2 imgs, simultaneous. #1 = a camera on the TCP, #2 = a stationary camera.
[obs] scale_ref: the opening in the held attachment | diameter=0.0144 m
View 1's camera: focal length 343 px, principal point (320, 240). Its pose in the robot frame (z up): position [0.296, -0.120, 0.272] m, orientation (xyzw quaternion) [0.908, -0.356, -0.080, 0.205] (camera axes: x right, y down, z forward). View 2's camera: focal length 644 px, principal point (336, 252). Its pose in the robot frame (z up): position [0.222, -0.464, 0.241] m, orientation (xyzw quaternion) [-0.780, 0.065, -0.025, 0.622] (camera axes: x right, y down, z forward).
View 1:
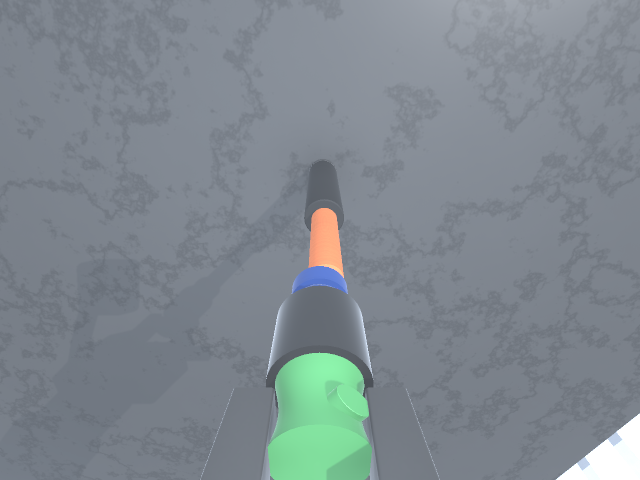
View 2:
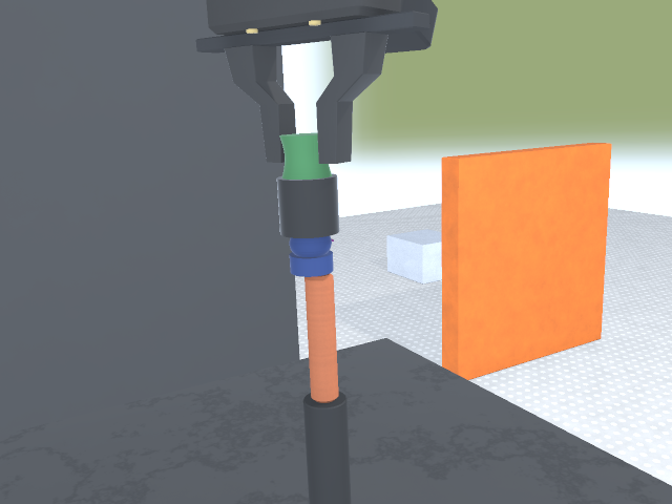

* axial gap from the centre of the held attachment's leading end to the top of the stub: 1.4 mm
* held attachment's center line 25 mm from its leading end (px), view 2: (309, 219)
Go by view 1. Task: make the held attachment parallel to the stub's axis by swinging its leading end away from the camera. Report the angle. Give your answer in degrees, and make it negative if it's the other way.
0
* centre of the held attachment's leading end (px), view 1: (319, 289)
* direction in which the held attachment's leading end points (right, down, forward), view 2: [0.04, 0.97, 0.23]
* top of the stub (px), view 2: (318, 273)
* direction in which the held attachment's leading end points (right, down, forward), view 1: [0.00, -0.43, 0.90]
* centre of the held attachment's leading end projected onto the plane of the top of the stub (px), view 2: (312, 274)
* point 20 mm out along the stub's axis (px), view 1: (327, 316)
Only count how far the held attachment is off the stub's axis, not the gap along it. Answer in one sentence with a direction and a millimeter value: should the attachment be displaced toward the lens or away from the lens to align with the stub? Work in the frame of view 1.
It should be displaced 2.1 mm toward the lens.
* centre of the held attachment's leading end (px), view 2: (311, 271)
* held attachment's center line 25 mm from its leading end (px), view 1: (319, 334)
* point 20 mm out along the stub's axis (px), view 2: (316, 232)
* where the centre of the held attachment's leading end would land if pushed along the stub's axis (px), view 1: (319, 287)
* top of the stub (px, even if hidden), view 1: (326, 282)
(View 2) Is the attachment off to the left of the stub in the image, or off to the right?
It's off to the left.
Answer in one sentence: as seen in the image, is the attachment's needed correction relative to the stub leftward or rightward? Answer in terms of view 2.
Its needed correction is rightward.
